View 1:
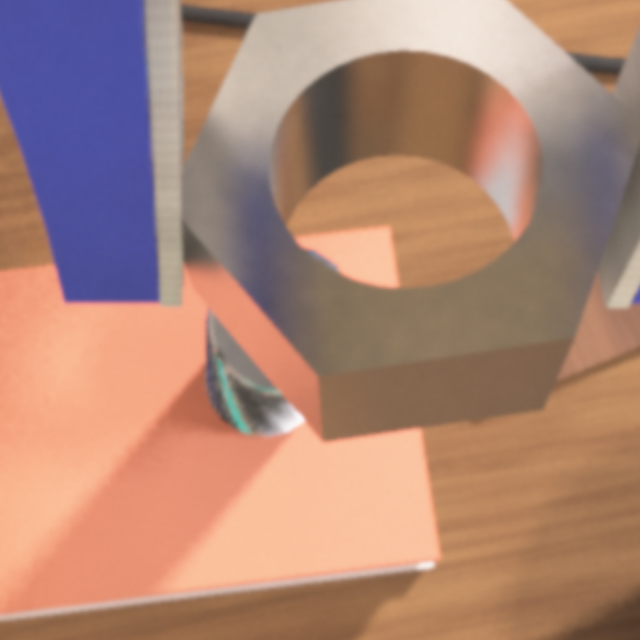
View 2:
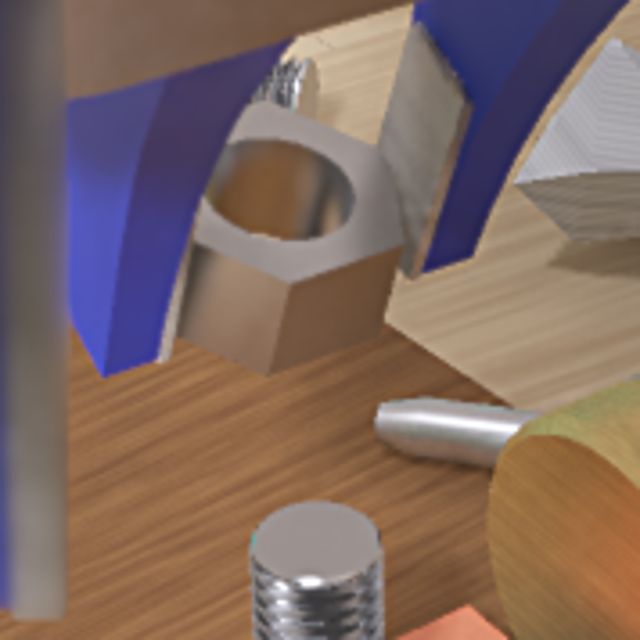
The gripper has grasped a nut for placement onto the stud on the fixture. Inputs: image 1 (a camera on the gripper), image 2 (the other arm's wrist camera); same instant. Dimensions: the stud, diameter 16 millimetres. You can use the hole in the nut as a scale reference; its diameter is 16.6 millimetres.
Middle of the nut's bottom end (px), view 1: (397, 257)
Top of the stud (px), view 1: (284, 318)
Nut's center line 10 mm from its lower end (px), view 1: (402, 191)
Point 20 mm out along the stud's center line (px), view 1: (299, 277)
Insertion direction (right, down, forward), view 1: [0.00, 0.20, 0.98]
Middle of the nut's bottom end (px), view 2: (256, 284)
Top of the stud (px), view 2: (316, 539)
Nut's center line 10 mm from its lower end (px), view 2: (271, 214)
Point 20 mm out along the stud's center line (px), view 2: (313, 401)
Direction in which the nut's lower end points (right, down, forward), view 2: [-0.13, 0.67, 0.74]
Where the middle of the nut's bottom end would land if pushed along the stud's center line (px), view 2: (264, 545)
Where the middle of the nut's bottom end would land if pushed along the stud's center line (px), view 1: (341, 338)

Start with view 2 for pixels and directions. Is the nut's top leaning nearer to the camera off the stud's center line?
Yes

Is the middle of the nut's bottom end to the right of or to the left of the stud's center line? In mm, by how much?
Left, 6.0 mm

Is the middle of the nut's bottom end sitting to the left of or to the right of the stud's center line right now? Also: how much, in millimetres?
Left, 6.0 mm

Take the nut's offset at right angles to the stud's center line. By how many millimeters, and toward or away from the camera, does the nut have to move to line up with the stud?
0.8 mm away from the camera.

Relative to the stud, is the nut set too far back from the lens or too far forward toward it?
Too far forward toward the lens, 0.8 mm.

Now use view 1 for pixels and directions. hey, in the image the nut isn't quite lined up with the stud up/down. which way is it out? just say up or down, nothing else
down

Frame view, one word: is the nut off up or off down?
down
